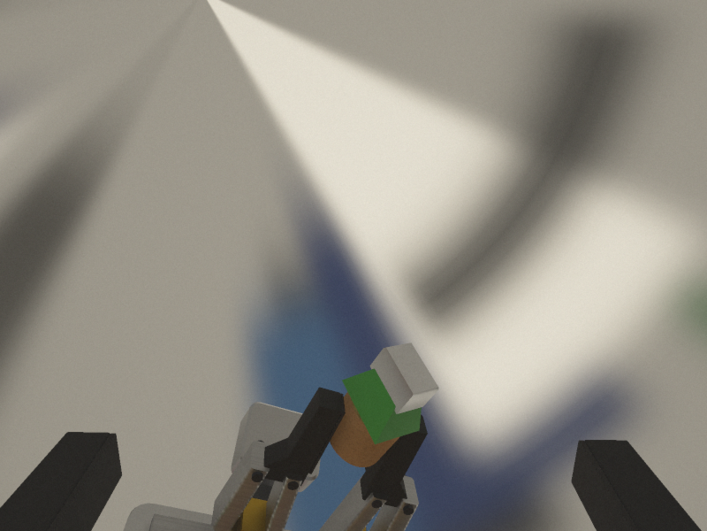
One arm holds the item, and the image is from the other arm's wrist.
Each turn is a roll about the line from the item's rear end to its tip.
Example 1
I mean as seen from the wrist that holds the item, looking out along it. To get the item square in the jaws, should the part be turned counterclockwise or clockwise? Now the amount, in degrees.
Counterclockwise, 29°
